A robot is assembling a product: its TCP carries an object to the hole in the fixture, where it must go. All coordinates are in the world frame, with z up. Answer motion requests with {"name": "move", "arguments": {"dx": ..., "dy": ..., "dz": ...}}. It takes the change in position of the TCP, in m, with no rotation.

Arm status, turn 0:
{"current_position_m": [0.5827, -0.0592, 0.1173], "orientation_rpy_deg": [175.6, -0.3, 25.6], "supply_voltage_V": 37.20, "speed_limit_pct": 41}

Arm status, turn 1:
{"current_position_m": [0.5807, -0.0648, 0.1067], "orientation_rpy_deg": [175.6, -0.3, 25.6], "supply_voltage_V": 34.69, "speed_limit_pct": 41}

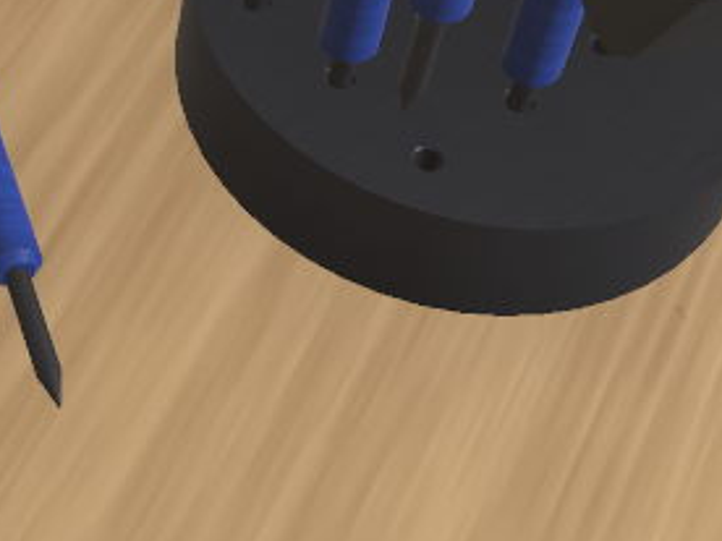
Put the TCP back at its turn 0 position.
{"name": "move", "arguments": {"dx": 0.0020, "dy": 0.0056, "dz": 0.0106}}

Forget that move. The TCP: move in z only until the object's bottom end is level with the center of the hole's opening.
{"name": "move", "arguments": {"dx": 0.0000, "dy": 0.0000, "dz": -0.0105}}

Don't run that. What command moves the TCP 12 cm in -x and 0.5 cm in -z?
{"name": "move", "arguments": {"dx": -0.1200, "dy": 0.0000, "dz": -0.0050}}
